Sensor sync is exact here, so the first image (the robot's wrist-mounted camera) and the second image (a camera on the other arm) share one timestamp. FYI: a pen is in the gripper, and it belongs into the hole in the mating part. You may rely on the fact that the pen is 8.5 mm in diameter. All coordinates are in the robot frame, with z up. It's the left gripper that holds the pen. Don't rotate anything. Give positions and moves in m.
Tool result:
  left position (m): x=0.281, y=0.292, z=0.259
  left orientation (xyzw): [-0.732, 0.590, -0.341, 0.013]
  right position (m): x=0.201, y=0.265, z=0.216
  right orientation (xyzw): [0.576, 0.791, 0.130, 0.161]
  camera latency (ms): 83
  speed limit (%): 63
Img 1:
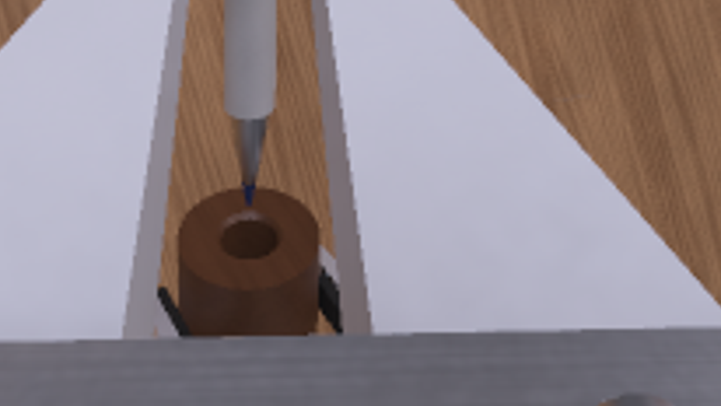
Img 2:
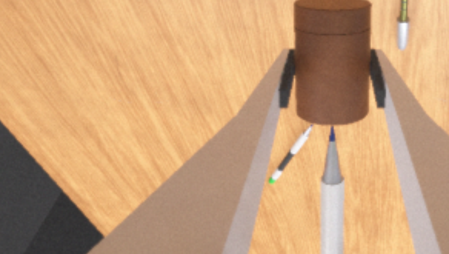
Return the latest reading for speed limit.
63%
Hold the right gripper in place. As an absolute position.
x=0.201, y=0.265, z=0.216
